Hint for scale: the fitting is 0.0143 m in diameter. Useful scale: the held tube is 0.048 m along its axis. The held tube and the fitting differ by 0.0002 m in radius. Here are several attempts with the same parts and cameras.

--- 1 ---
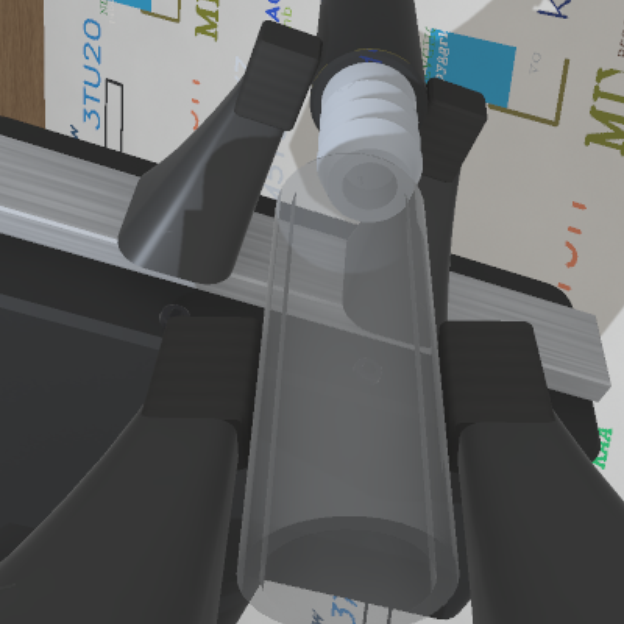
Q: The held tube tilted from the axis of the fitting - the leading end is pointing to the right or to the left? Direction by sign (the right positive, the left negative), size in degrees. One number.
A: 0

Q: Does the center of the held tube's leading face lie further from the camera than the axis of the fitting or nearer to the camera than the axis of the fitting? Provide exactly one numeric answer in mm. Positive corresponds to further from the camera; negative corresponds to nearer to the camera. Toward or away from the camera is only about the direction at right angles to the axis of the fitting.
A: 0.7
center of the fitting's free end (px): [369, 186]
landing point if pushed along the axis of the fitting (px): [350, 191]

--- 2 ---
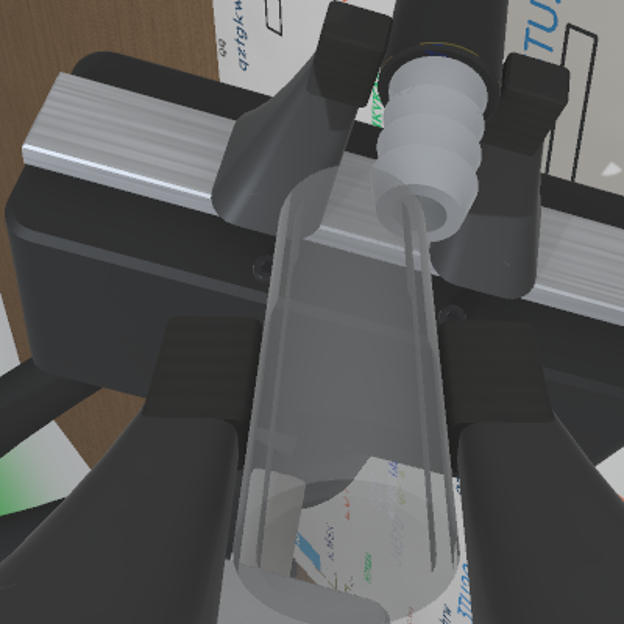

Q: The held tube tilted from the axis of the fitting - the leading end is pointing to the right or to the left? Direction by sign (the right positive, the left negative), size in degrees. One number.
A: -7

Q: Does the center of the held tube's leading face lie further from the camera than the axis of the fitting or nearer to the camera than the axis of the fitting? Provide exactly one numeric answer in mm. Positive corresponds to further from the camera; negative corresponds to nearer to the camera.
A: 1.2
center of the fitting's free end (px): [419, 214]
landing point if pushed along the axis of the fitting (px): [356, 208]

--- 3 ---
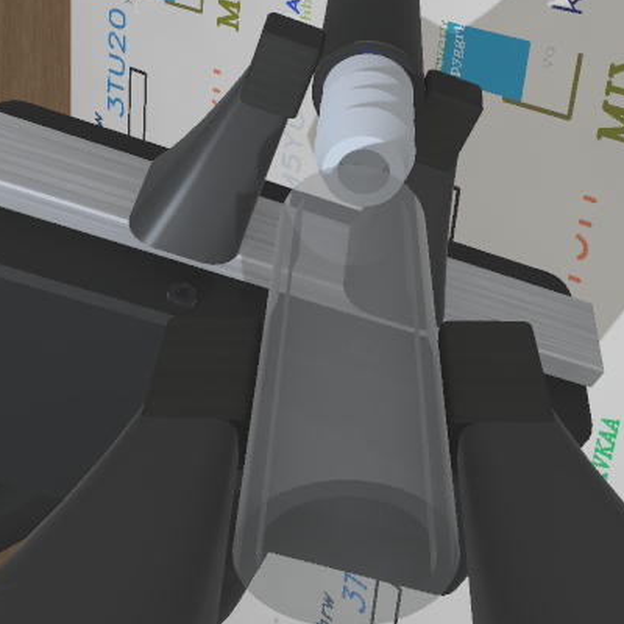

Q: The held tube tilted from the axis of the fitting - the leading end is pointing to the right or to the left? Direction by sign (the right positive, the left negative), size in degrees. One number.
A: -2

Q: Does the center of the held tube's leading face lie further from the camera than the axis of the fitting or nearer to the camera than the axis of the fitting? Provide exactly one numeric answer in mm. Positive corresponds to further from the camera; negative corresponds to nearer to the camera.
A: 1.6
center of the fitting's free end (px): [363, 172]
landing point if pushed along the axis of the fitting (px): [355, 181]

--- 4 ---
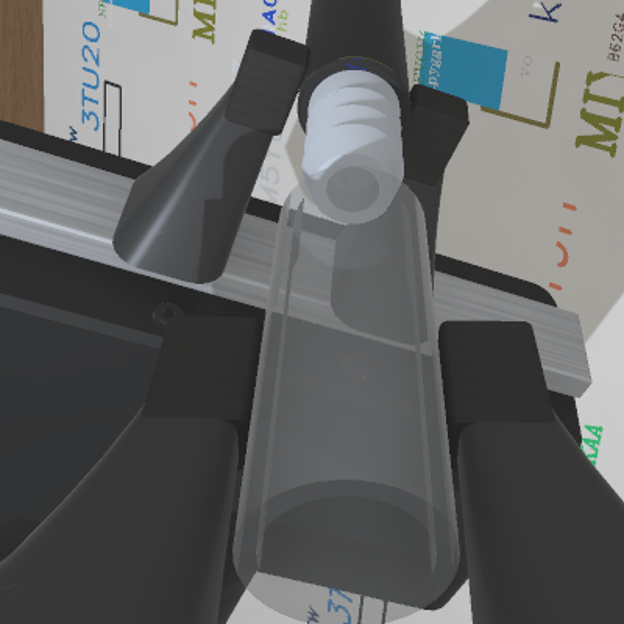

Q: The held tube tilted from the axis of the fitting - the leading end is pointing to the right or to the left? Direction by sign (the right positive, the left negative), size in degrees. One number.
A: 0

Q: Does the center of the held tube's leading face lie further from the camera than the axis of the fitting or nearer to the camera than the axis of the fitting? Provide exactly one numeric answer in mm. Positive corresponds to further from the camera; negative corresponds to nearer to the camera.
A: 0.0
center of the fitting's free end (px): [352, 189]
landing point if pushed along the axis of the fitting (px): [352, 189]

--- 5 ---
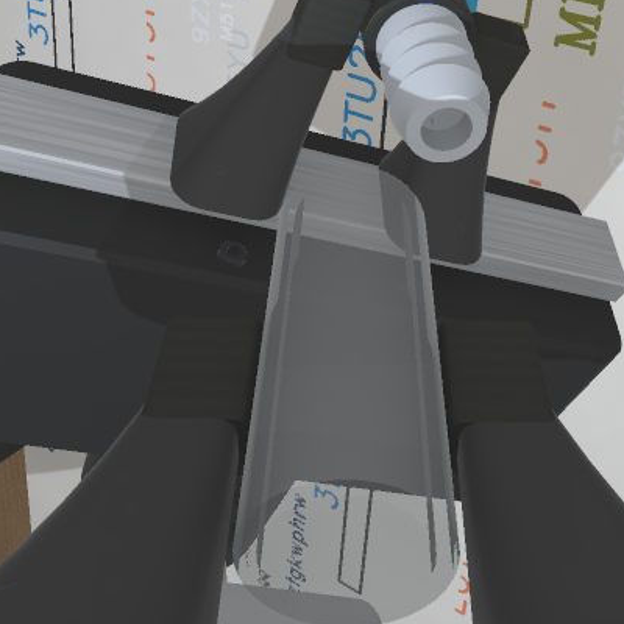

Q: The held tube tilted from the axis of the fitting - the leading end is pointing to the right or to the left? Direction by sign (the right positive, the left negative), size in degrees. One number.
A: 4

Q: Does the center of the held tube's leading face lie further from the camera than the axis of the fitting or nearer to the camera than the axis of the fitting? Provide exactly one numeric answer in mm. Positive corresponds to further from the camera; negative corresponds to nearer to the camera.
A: 2.1
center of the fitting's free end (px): [446, 129]
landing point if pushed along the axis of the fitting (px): [343, 164]

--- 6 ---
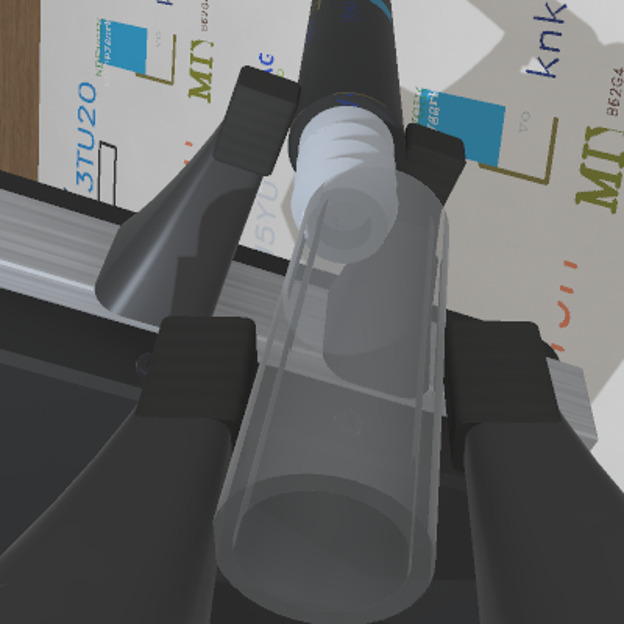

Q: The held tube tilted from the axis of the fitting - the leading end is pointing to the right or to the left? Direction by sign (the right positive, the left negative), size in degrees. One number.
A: 6

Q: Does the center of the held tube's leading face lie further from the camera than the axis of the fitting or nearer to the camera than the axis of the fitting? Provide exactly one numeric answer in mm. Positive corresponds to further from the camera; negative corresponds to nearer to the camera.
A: -0.5
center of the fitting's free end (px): [344, 226]
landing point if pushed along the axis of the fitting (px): [375, 223]
